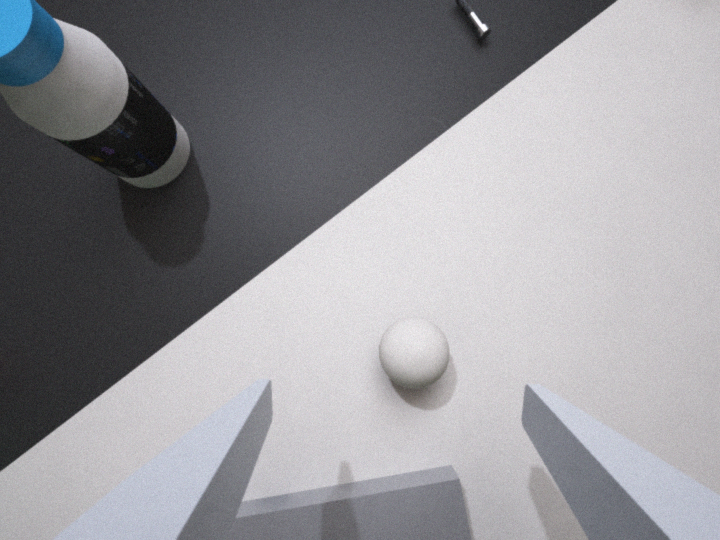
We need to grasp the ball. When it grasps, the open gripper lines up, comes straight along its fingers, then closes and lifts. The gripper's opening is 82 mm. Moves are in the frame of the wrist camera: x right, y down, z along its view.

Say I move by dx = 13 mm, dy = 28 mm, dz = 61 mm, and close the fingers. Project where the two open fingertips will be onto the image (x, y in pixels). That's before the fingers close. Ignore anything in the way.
[327, 414] and [496, 417]

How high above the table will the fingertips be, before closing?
8 mm

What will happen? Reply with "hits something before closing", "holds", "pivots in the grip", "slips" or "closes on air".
closes on air
